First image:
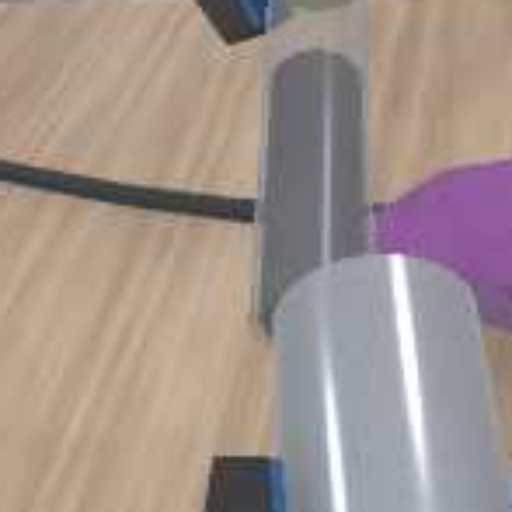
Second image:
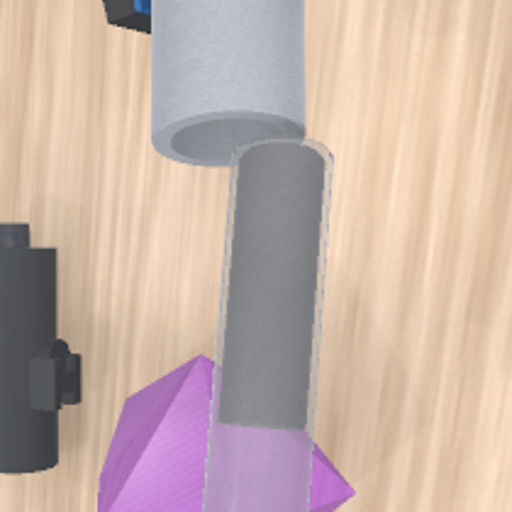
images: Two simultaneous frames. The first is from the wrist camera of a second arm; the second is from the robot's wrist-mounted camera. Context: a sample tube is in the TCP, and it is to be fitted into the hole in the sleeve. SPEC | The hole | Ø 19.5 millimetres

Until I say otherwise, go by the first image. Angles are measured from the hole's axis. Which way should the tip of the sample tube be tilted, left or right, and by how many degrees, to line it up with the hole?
Right, 4 degrees
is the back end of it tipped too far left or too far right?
right
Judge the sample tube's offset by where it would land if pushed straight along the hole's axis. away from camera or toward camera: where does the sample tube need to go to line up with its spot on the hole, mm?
toward camera, 4.2 mm
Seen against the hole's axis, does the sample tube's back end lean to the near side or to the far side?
Near side
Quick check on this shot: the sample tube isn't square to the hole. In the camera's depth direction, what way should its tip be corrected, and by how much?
Toward the camera, 3°
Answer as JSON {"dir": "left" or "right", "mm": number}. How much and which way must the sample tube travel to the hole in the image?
{"dir": "right", "mm": 8.2}
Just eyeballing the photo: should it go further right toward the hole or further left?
It should go further right.
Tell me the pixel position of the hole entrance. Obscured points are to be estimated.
(373, 317)
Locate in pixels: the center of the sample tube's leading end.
(312, 328)
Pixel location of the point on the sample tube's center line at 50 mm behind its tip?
(316, 66)
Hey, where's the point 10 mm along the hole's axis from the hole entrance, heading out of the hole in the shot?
(367, 258)
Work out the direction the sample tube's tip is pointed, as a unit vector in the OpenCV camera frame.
[-0.06, 0.79, -0.62]
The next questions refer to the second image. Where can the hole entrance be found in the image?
(227, 141)
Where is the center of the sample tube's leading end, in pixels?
(282, 152)
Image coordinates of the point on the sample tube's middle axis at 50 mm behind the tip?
(259, 449)
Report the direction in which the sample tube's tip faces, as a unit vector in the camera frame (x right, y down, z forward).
[0.09, -0.99, 0.08]
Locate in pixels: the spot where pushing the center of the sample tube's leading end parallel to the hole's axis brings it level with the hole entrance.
(282, 140)
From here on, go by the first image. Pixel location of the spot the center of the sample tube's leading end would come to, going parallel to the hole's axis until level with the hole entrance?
(312, 341)
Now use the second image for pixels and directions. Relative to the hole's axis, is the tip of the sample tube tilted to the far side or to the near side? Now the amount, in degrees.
Far side, 1 degree
